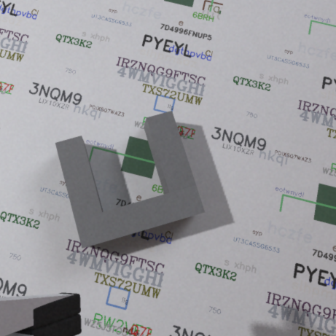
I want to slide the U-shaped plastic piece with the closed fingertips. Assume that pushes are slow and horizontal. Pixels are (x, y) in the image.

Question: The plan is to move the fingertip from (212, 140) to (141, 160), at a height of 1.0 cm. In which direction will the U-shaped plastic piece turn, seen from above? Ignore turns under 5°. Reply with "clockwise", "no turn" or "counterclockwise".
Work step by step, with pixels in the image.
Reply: In the image, it goes mostly left.
The center of mass is at (130, 188).
The push's line passes above the center of mass.
Pushing left, above the center of mass, turns it counterclockwise.
Answer: counterclockwise
